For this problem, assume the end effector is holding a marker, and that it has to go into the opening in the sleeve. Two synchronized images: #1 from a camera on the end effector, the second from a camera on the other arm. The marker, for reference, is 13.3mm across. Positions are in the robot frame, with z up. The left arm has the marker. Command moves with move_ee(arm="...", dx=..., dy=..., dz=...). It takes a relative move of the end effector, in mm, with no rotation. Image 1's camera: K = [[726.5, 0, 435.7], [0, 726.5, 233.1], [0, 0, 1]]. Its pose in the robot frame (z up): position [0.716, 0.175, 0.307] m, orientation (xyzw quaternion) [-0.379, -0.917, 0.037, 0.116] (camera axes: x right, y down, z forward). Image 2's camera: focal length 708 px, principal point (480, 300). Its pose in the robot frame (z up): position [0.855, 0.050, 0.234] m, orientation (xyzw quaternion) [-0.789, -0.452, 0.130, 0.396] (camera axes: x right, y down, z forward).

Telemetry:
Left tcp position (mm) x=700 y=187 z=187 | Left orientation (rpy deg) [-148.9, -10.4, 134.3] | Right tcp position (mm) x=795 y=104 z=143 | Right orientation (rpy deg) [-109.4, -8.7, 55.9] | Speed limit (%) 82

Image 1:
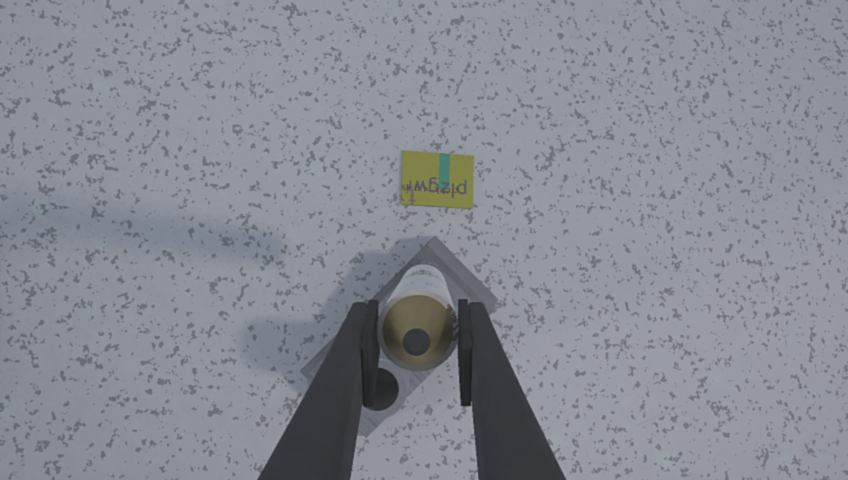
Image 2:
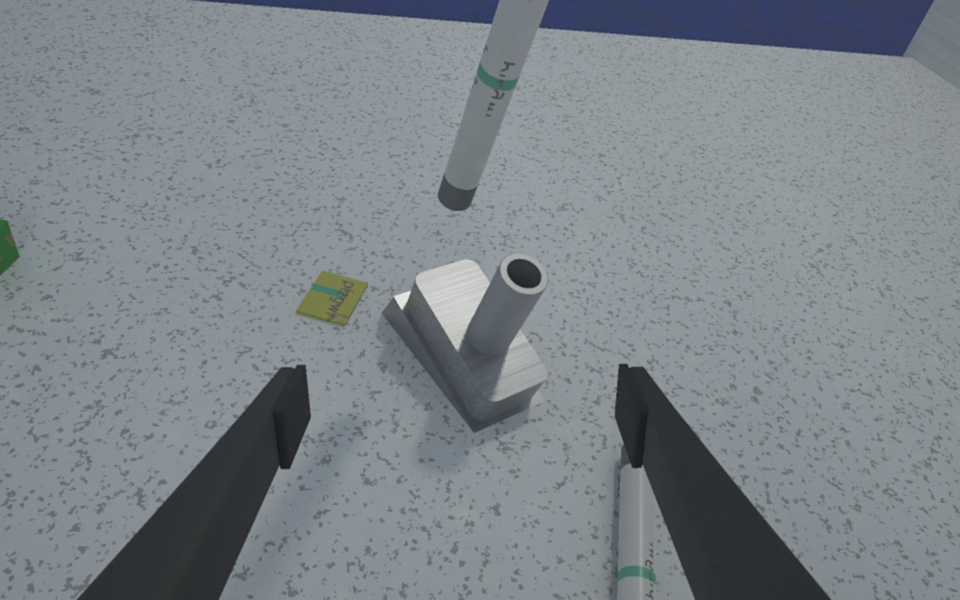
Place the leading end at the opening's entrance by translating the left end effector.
move_ee(arm="left", dx=32, dy=14, dz=-17)
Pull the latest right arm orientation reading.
[-109.4, -8.7, 55.9]
